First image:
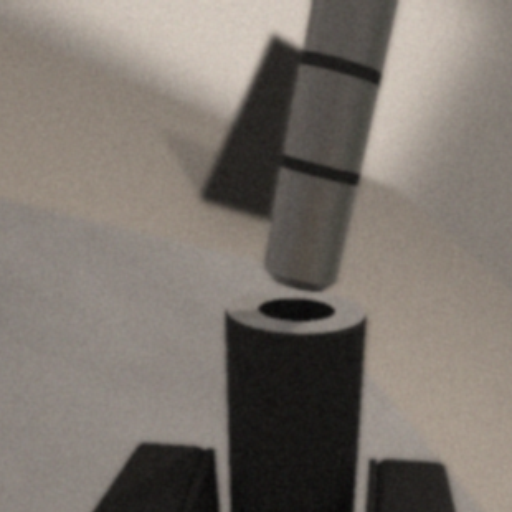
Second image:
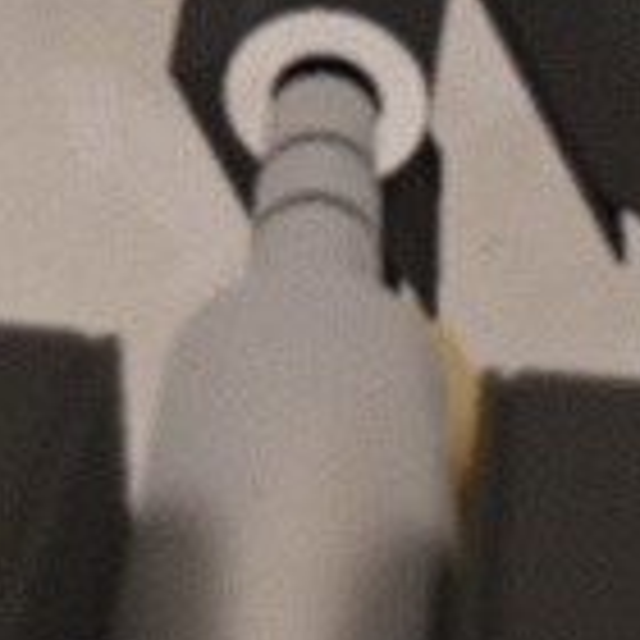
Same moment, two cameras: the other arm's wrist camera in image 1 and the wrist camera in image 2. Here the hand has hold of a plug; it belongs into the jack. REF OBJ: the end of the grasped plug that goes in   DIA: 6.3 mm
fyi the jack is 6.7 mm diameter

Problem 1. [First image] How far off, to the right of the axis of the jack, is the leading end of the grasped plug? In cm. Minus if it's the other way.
0.01

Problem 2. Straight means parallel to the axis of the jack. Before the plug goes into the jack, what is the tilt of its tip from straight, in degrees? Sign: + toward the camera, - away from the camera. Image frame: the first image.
+4.4°

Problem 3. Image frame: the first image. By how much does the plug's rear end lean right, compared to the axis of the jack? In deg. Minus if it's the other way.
10.0

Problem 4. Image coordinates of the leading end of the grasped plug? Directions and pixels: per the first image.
[298, 284]

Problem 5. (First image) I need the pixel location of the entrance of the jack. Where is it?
[297, 309]

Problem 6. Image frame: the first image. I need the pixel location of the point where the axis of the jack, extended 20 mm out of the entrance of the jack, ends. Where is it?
[302, 50]

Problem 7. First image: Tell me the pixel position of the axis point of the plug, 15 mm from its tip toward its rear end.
[335, 97]

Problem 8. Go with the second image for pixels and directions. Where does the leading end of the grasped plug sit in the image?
[322, 121]

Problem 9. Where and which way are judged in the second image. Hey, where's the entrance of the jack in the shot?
[326, 101]

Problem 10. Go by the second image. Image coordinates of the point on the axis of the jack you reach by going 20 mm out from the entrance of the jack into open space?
[273, 308]

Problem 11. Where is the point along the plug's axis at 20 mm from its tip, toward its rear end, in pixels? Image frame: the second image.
[312, 284]

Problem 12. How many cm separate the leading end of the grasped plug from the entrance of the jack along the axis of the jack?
0.23 cm

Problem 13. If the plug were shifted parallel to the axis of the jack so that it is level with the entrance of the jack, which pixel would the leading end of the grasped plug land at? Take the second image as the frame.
[327, 101]

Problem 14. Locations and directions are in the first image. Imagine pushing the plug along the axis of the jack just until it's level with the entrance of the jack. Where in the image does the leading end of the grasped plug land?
[297, 309]

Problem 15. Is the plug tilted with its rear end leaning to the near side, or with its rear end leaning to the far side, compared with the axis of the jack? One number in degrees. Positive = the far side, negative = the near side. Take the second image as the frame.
-10.1
